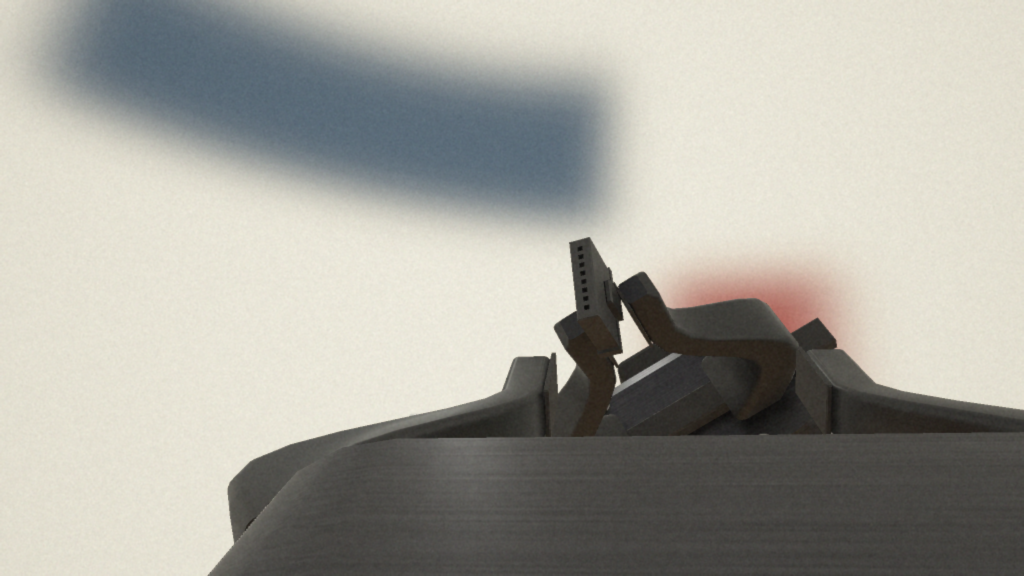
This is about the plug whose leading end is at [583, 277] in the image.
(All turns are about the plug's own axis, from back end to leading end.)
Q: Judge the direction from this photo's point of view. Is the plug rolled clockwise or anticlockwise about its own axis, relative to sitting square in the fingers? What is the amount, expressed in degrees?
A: 20.6 degrees clockwise
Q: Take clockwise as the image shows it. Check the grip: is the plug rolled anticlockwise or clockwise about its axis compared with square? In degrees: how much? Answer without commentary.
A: 20.6 degrees clockwise
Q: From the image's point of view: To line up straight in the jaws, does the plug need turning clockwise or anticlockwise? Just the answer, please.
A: anticlockwise
